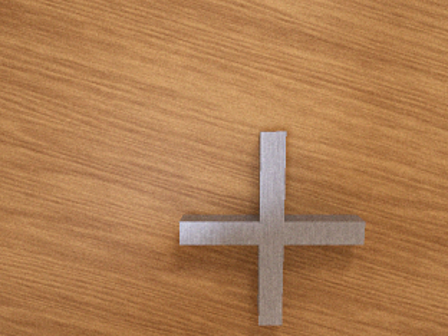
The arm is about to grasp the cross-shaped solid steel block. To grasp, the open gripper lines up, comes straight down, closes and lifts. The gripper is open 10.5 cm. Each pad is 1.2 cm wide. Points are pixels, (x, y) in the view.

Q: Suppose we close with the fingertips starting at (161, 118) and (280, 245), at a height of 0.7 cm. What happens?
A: A finger hits the cross-shaped solid steel block on the way in.
